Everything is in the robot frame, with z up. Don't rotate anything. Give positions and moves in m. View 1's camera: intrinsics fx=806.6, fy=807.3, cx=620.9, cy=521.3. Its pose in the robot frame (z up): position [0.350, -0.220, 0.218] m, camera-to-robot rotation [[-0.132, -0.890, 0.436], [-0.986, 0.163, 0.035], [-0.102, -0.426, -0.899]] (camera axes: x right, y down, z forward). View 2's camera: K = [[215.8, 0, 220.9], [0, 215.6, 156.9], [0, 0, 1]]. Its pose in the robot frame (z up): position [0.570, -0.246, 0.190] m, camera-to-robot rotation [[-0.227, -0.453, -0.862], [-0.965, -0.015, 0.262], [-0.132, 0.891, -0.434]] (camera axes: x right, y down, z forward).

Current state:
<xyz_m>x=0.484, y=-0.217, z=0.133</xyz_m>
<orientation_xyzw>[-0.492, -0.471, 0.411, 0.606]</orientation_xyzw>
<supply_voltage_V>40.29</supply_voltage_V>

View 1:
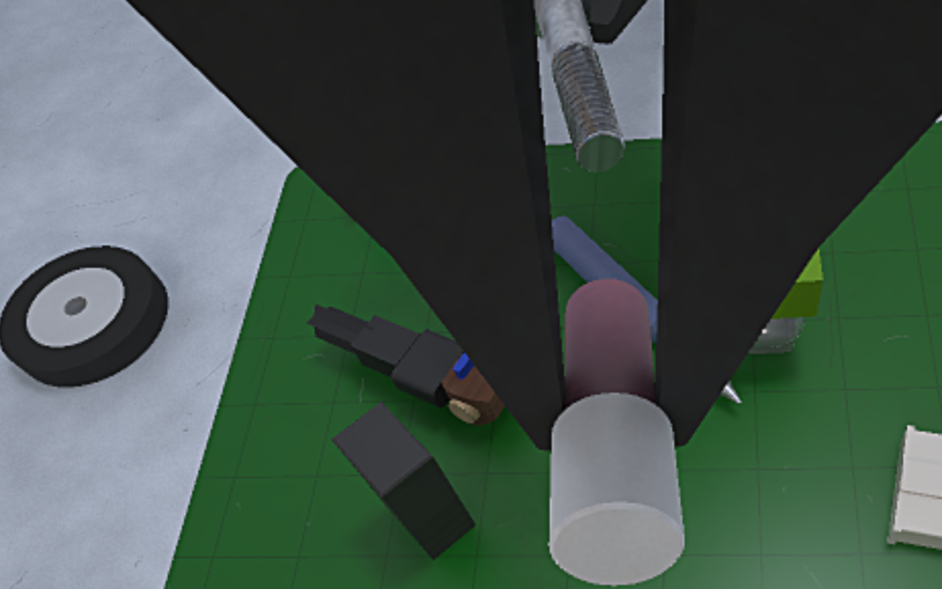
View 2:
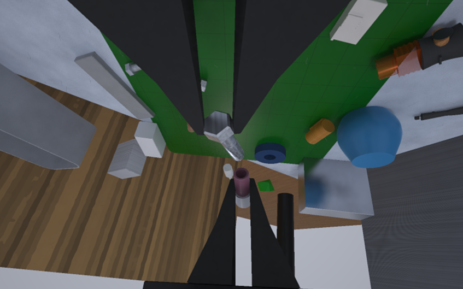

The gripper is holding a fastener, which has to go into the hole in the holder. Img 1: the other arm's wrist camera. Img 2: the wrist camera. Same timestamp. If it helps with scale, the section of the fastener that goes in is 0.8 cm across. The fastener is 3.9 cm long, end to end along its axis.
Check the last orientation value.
[-0.492, -0.471, 0.411, 0.606]

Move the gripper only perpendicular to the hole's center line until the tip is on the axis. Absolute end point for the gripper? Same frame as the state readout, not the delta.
x=0.482, y=-0.216, z=0.126

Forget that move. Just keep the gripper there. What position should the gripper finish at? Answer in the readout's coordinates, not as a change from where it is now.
x=0.484, y=-0.217, z=0.133
